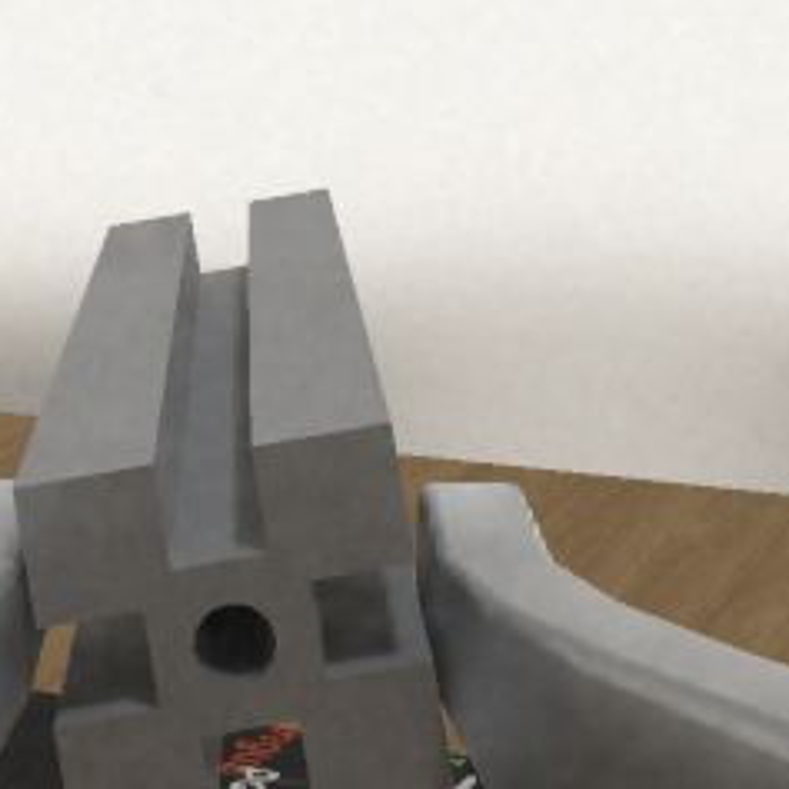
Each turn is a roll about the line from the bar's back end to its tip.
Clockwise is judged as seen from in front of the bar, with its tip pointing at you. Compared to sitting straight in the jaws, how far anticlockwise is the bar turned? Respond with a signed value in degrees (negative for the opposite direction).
-10

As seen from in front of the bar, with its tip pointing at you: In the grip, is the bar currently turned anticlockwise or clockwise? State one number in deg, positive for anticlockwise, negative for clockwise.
-10

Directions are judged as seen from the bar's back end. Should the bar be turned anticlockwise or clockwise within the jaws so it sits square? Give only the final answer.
Clockwise

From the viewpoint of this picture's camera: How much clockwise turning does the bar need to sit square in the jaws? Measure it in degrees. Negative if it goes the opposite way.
10
